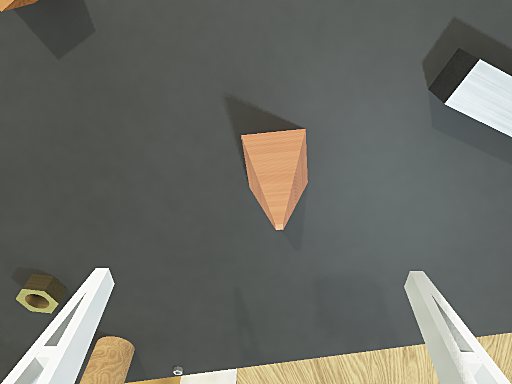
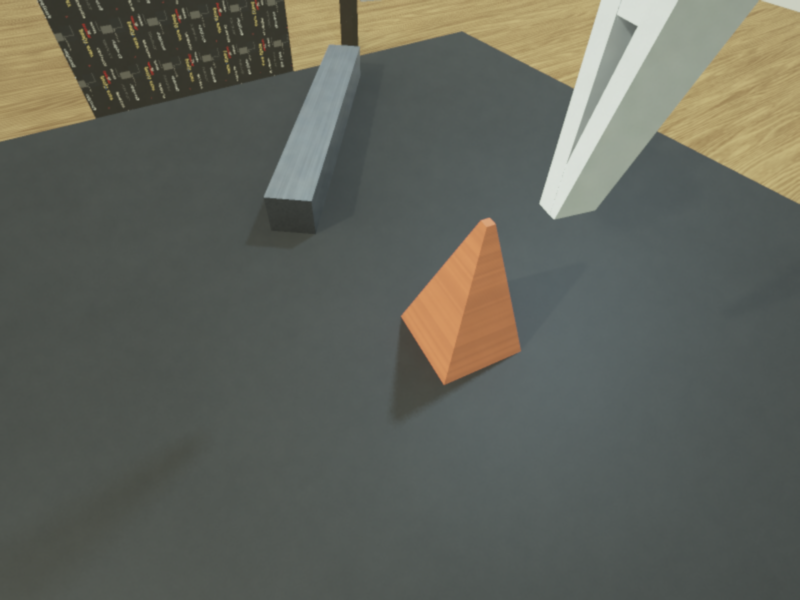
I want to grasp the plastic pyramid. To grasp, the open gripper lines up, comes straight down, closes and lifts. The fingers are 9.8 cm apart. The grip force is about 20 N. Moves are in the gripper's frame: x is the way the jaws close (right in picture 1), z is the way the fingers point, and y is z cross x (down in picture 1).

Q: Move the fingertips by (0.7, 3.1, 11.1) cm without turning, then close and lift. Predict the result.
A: It's held firmly, and lifts cleanly.

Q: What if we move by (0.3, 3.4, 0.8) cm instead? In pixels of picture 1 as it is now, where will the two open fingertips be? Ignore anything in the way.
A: (146, 316) and (387, 319)

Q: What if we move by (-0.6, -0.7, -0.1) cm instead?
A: (86, 263) and (395, 265)

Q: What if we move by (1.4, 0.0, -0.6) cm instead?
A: (149, 290) and (458, 293)
